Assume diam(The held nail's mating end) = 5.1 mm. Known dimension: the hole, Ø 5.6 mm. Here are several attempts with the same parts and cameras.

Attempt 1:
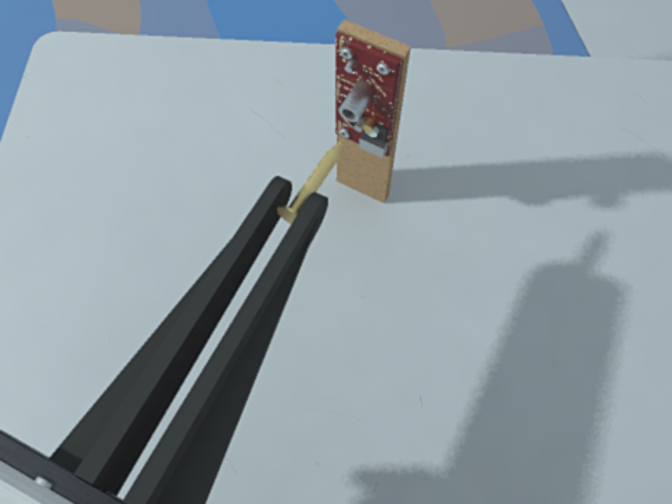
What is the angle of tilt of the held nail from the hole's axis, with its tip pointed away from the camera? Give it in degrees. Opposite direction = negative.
-2
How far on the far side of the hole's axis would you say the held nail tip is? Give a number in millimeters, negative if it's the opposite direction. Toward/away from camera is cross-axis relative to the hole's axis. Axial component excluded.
-1.0
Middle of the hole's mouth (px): (348, 114)
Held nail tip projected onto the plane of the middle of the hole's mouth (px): (357, 118)

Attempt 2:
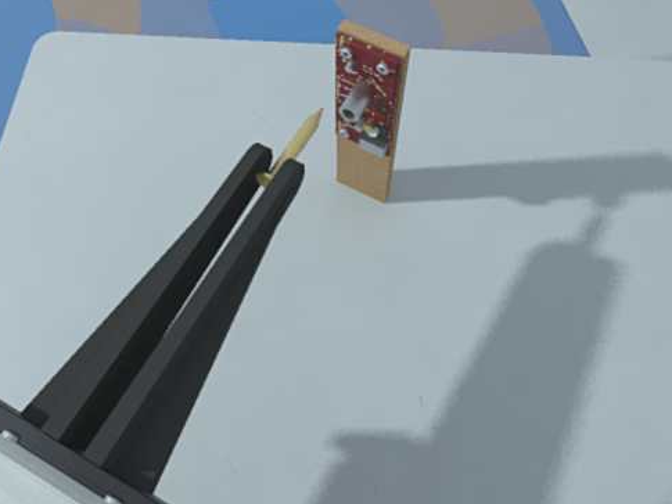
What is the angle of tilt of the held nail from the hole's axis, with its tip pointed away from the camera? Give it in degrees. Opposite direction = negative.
-2
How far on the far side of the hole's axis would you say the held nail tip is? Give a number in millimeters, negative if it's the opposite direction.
-3.7
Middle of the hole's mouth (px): (348, 114)
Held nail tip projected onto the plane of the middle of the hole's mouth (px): (330, 96)
